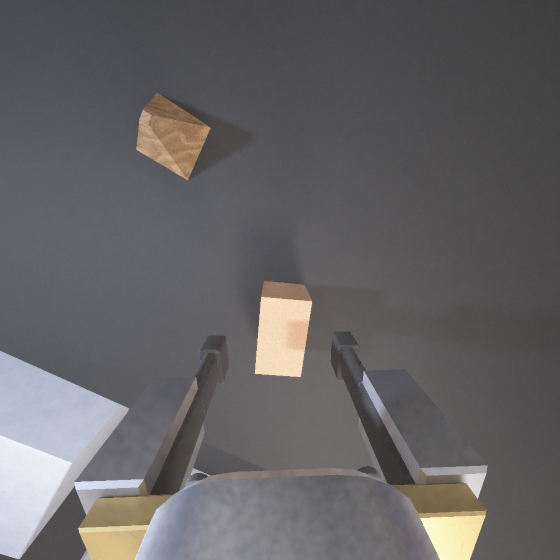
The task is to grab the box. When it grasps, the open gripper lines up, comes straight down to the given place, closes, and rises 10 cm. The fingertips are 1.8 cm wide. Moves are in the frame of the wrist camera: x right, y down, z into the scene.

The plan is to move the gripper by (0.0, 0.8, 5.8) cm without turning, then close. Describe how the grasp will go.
It's held firmly, and lifts cleanly.

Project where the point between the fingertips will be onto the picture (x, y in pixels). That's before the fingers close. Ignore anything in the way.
(279, 336)

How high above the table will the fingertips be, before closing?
1.0 cm

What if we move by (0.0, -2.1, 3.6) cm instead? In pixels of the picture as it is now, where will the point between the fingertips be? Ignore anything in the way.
(279, 305)

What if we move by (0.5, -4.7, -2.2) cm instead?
(290, 266)
